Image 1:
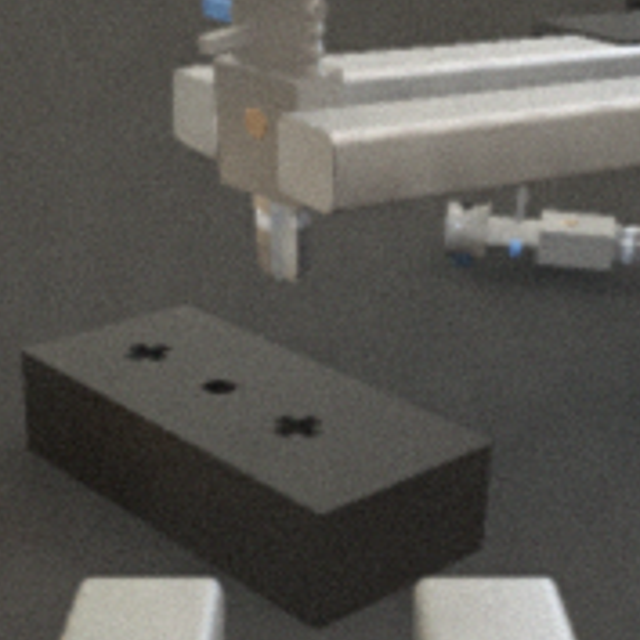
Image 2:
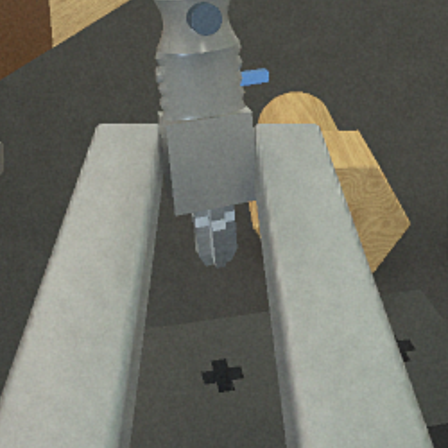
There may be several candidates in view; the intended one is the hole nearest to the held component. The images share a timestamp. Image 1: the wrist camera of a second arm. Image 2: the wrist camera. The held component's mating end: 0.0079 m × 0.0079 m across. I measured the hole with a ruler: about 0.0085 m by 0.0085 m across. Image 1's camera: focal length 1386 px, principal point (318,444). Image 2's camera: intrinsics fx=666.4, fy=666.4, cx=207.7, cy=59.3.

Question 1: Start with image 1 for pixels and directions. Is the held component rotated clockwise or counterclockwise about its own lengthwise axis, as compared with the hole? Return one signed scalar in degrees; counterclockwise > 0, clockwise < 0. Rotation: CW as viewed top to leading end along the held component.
3
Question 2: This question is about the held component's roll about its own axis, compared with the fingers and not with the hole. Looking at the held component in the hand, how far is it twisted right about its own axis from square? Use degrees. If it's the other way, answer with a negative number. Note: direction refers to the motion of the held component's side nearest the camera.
14
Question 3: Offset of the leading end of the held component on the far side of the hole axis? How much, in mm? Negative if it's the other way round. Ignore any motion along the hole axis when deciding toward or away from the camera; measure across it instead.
-3
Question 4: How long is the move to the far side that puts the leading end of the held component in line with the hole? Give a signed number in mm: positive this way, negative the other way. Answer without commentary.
3
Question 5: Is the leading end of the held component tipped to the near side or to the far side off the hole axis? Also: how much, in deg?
8° to the far side
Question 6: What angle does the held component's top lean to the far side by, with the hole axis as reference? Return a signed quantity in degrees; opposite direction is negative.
-8
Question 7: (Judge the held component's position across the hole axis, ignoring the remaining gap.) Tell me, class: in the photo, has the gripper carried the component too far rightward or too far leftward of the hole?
It has carried it too far leftward.
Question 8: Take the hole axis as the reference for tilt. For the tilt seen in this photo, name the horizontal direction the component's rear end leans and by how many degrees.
Left, 3°
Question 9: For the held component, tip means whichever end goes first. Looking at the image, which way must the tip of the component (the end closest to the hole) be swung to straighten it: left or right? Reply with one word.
left
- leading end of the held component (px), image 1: (285,273)
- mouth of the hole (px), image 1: (297,426)
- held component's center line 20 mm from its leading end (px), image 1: (279,143)
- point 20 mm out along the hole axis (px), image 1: (300,305)
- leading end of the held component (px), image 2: (217,261)
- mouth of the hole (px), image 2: (222,375)
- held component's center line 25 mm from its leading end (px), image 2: (206,143)
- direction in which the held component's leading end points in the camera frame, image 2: [0.08, 0.97, 0.23]
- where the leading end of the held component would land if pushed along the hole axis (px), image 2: (216,362)
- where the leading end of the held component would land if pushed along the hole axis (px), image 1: (281,433)
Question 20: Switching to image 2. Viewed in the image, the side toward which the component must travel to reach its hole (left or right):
Right
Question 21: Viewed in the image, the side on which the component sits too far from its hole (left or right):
Left
